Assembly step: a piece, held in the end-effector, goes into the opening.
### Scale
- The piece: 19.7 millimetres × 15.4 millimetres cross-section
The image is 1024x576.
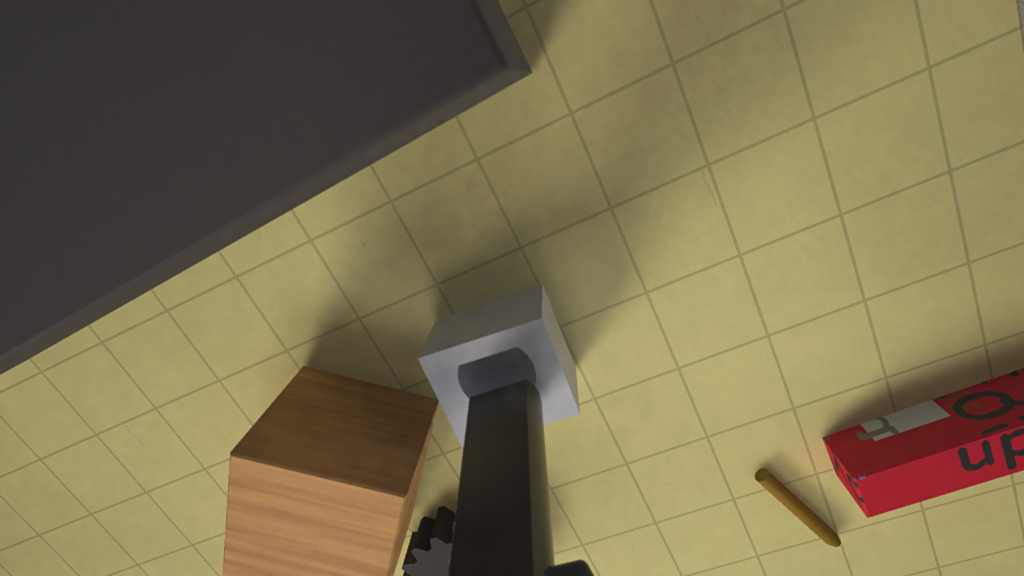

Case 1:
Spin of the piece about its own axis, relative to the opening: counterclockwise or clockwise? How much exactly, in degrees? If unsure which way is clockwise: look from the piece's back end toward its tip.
0°

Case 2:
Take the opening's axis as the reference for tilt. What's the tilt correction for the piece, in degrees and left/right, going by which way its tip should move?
4° right

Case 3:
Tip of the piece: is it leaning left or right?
Left.

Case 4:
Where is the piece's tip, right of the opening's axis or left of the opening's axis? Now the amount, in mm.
3 mm right

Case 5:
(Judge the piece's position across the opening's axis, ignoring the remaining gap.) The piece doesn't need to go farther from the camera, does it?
No, it doesn't.
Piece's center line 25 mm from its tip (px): [504, 468]
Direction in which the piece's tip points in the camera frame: [0.00, -0.42, 0.91]
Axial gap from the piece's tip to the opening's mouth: 4 mm
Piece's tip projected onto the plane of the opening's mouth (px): [506, 393]
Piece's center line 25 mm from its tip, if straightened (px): [497, 463]
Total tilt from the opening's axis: 5°
